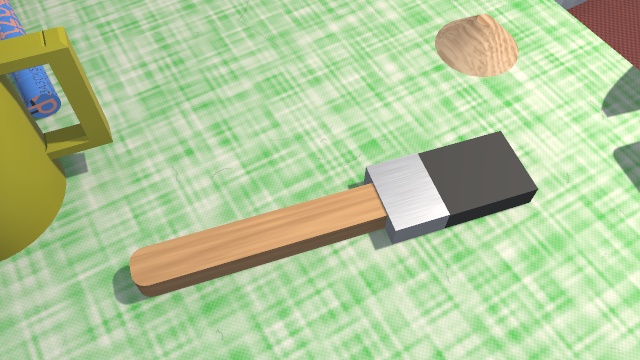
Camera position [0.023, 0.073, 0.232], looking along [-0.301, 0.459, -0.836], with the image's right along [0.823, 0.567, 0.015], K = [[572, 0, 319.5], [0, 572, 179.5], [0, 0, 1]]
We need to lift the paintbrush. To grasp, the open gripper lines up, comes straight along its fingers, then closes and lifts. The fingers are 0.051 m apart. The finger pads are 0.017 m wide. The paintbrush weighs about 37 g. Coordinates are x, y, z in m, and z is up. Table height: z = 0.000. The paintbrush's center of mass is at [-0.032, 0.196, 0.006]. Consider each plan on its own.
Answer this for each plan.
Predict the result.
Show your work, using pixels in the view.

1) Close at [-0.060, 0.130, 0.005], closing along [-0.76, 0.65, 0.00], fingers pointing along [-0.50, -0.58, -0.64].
Open fingertips: [217, 236] and [238, 347]
Their height above the table: 0.005 m
Way in: a finger hits the paintbrush at [263, 217].
Answer: A finger hits the paintbrush on the way in.

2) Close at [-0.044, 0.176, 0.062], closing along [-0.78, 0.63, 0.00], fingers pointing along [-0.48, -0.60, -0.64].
Open fingertips: [303, 104] and [343, 213]
Their height above the table: 0.062 m
Way in: clear.
Between the pads: nothing. They close 0.055 m to the side of it.
Answer: The fingers miss it, and close on air.

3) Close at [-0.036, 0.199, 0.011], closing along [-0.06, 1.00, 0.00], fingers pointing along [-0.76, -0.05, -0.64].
Open fingertips: [334, 236] and [388, 155]
Their height above the table: 0.011 m
Way in: a finger hits the paintbrush at [417, 165].
Answer: A finger hits the paintbrush on the way in.

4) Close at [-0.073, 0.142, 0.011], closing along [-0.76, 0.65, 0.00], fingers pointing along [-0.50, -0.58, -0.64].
Open fingertips: [209, 196] and [229, 300]
Their height above the table: 0.011 m
Way in: clear.
The fingers overlap it by 0.012 m from their tips.
Width at the pads: 0.018 m
Once gripped, the pads press on it head-on.
Weight: about 37 g
Center of mass: [366, 208]
The pads can hold that.
Answer: It's held firmly, and lifts cleanly.

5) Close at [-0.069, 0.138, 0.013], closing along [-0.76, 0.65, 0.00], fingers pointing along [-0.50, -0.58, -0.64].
Open fingertips: [210, 205] and [230, 312]
Their height above the table: 0.013 m
Way in: clear.
The fingers overlap it by 0.009 m from their tips.
Width at the pads: 0.019 m
Once gripped, the pads press on it about 10° from head-on.
Weight: about 37 g
Center of mass: [366, 208]
The pads can hold that.
Answer: It's held firmly, and lifts cleanly.
